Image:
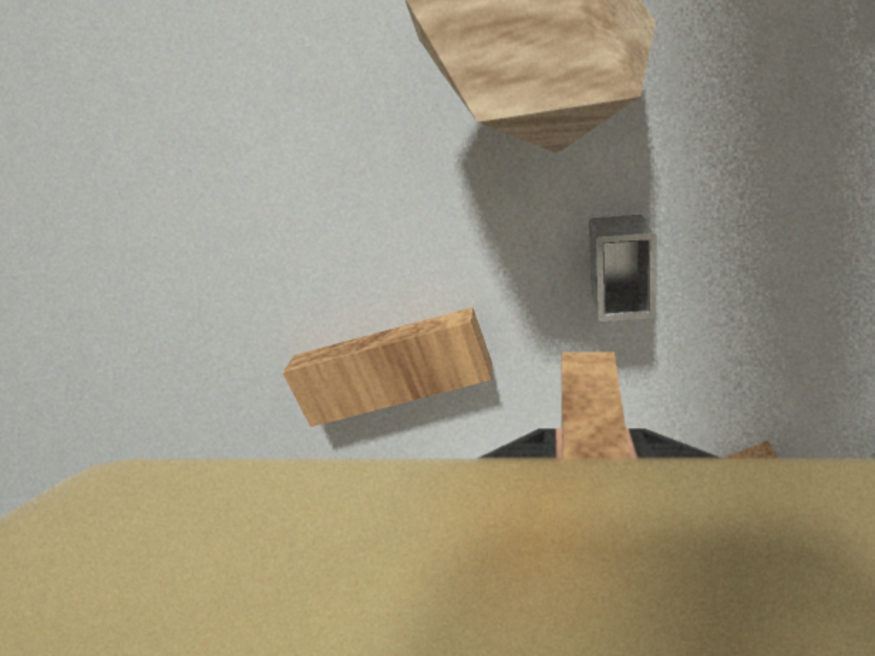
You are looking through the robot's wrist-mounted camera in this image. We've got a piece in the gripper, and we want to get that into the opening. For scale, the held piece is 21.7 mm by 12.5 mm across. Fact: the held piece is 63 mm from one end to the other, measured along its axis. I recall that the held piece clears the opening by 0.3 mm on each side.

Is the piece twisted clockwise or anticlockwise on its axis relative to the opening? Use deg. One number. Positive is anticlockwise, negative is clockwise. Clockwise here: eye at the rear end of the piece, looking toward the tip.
-3
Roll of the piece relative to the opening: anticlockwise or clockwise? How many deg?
clockwise, 3°
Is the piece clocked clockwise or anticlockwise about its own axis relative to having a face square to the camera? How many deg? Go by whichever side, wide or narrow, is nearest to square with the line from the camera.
clockwise, 5°
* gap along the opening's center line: 43.4 mm
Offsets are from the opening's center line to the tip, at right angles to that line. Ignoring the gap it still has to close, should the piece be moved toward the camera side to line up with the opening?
Yes
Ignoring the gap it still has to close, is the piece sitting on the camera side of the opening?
No
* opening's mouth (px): [626, 278]
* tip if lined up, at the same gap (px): [655, 341]
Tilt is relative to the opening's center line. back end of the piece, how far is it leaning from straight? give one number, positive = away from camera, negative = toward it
+3°
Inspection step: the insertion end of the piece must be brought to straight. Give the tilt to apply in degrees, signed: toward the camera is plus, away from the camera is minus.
-3°
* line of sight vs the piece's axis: 35°
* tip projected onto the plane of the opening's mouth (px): [572, 318]
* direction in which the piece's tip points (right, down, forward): [0.00, -0.50, 0.87]
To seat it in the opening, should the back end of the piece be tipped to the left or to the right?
right
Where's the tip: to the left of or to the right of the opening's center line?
left
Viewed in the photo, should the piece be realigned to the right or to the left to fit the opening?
Right
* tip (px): [586, 390]
